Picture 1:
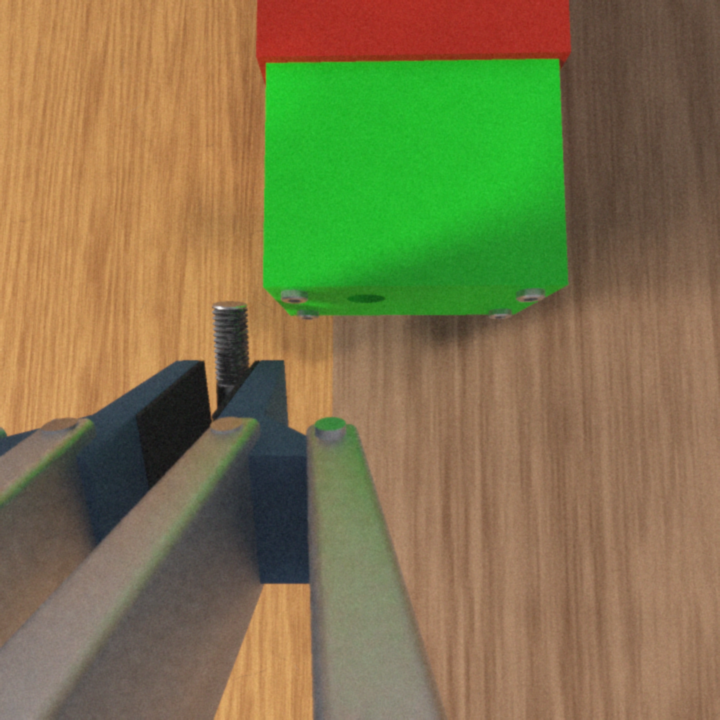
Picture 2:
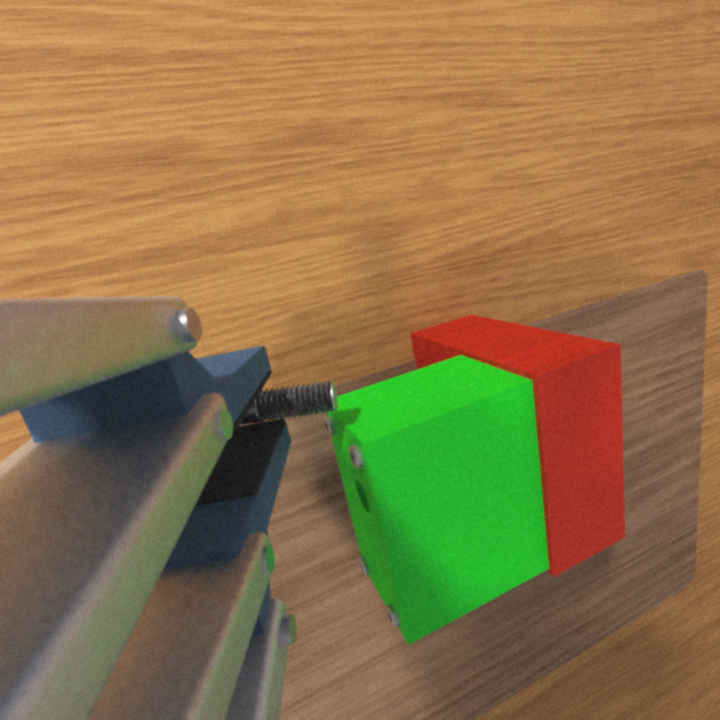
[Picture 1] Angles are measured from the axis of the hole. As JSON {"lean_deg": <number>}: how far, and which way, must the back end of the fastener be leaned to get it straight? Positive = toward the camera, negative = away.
{"lean_deg": 22}

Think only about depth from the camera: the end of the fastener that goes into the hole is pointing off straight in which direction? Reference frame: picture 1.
Toward the camera

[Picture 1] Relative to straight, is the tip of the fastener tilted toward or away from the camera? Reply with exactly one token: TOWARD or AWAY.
TOWARD

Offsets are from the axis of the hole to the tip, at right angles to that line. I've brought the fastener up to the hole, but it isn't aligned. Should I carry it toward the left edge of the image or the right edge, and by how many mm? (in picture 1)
The right edge, 30 mm
